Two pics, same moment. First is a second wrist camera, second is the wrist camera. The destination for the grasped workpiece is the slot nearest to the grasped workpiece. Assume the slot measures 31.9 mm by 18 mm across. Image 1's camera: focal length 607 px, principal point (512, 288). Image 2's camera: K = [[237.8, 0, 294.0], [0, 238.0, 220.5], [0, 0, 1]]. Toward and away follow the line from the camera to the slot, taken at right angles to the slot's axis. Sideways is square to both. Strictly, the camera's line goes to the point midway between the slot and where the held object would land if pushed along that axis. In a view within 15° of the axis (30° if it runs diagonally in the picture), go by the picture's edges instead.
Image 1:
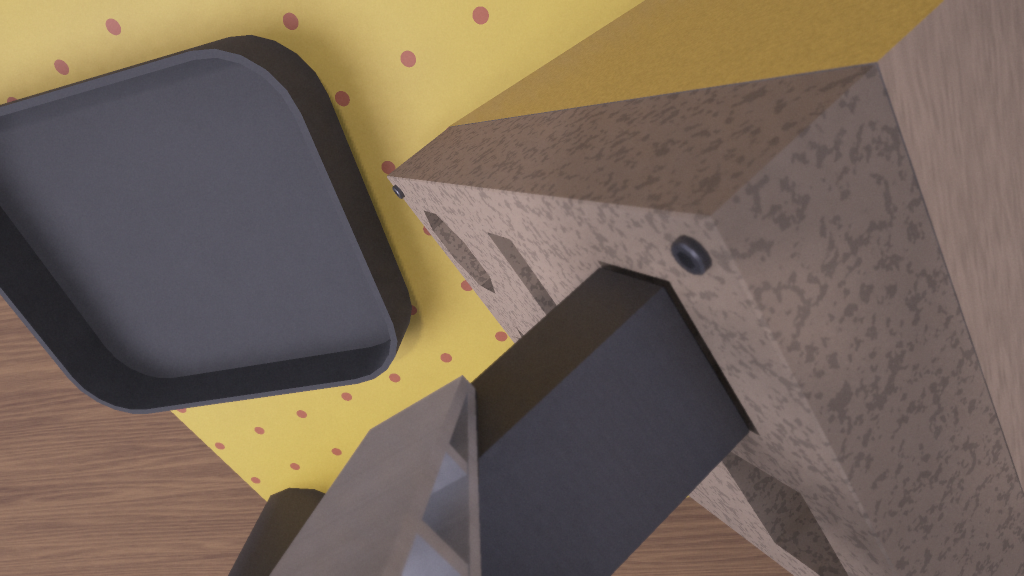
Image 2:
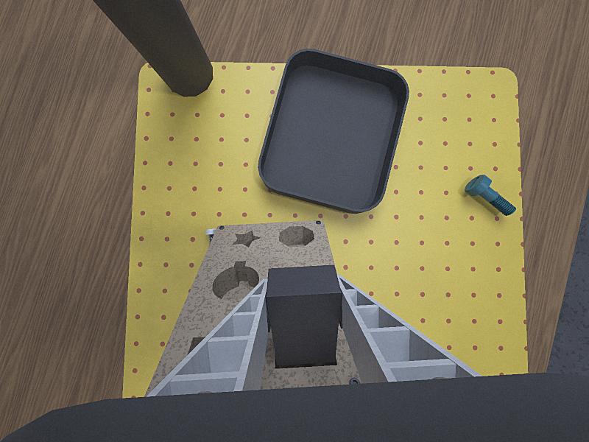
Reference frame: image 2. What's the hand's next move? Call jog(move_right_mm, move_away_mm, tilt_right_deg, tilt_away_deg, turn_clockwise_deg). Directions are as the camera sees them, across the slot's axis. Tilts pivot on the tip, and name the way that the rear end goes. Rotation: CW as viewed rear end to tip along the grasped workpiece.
jog(0.0, -0.4, 0, 0, 0)

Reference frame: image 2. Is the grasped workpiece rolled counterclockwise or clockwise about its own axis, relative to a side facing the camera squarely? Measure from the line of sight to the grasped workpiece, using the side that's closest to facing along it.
Counterclockwise
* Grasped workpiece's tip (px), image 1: (675, 346)
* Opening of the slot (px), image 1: (677, 346)
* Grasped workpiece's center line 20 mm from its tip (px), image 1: (583, 435)
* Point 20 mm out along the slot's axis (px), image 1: (585, 435)
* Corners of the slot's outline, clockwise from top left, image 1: (597, 260), (669, 280), (760, 436), (683, 395)
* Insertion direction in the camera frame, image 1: [0.74, -0.65, 0.19]
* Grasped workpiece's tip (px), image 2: (304, 348)
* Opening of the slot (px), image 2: (304, 349)
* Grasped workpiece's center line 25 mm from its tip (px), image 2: (303, 320)
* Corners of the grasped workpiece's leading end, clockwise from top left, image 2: (277, 336), (330, 333), (335, 362), (276, 365)
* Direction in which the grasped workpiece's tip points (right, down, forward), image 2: [0.04, 0.85, 0.53]
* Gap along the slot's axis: 0.2 mm
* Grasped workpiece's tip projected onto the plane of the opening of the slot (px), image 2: (304, 348)
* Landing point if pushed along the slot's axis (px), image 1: (676, 346)

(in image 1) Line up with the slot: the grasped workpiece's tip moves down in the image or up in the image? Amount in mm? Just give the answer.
0.2 mm down

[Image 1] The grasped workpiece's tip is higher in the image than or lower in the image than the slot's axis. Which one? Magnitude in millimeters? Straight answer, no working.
0.2 mm higher
